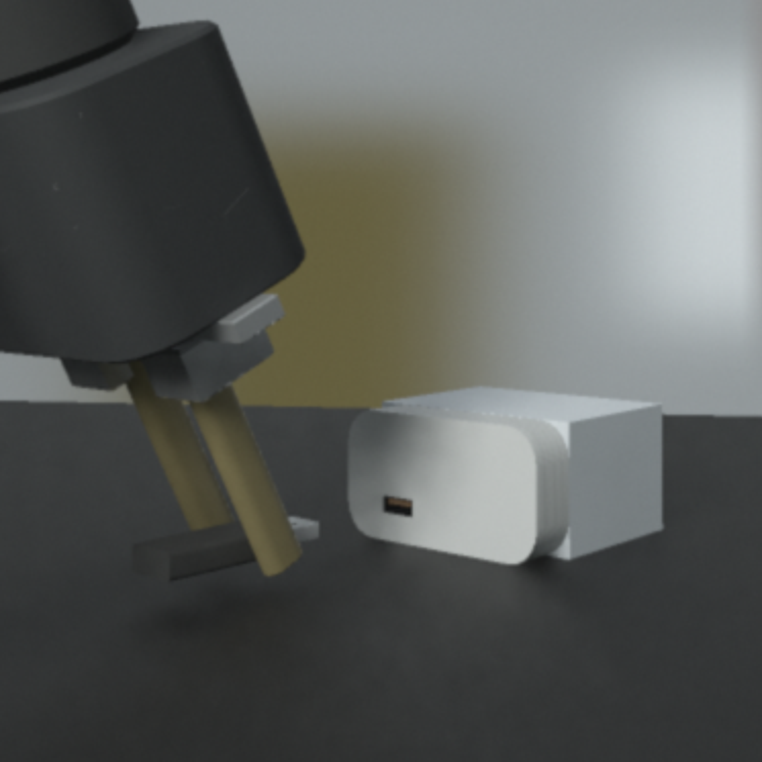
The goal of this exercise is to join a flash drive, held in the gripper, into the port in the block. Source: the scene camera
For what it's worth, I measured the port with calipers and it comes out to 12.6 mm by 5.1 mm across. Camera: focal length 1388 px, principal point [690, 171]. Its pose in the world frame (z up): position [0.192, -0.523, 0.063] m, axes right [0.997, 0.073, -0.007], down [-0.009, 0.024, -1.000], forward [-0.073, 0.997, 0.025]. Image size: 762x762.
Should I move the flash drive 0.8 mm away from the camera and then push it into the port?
No. That move goes the wrong way. Shift the flash drive 0.8 mm towards the camera. Then guide it straight in.
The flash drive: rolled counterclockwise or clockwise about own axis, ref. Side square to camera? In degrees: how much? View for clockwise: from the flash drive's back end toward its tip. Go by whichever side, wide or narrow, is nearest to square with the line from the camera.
15 deg clockwise
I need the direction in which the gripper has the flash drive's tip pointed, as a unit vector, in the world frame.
[0.55, 0.84, 0.00]
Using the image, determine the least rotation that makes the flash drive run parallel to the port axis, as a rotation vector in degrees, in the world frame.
[0, 0, 2]
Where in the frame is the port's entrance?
[397, 506]
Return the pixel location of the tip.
[305, 527]
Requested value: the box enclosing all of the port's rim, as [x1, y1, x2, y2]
[383, 495, 412, 517]
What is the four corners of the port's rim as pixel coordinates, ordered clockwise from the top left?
[383, 495], [412, 500], [412, 517], [383, 512]
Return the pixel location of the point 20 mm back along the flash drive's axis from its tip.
[243, 541]
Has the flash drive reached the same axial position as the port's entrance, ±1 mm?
no
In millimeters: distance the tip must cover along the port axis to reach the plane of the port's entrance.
33.0 mm
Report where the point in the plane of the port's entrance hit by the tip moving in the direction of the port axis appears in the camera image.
[395, 505]
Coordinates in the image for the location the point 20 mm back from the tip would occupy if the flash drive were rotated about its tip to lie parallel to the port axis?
[244, 541]
